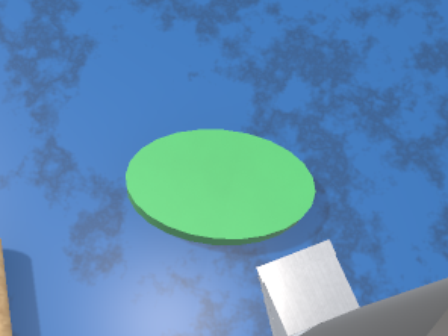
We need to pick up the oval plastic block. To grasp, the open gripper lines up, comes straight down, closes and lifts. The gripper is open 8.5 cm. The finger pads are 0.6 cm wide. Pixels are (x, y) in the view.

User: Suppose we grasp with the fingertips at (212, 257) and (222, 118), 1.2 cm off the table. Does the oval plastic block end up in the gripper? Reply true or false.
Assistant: true
